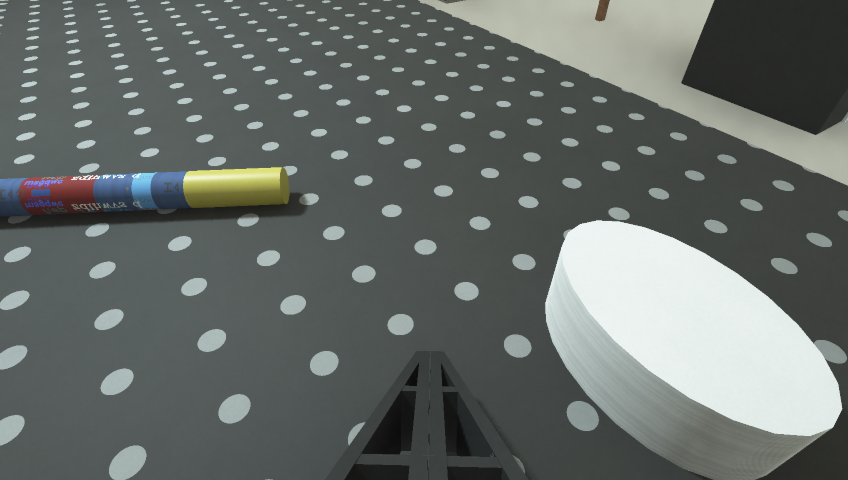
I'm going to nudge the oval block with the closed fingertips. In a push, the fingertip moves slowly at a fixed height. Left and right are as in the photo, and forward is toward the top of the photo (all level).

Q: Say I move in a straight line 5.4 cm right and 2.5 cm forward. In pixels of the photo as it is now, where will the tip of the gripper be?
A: [594, 302]

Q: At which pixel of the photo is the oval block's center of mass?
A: [661, 334]

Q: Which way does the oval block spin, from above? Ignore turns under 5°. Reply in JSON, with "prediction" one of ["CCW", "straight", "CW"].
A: {"prediction": "CW"}
